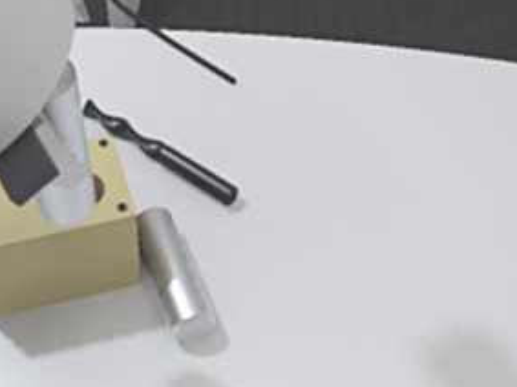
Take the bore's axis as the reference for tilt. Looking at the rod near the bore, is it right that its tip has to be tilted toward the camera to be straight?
Yes
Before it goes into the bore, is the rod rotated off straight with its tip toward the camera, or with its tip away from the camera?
It's rotated with its tip away from the camera.
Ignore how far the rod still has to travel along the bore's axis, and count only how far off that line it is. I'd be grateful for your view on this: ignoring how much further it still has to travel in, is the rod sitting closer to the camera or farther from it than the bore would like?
closer
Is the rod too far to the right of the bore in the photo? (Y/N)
N
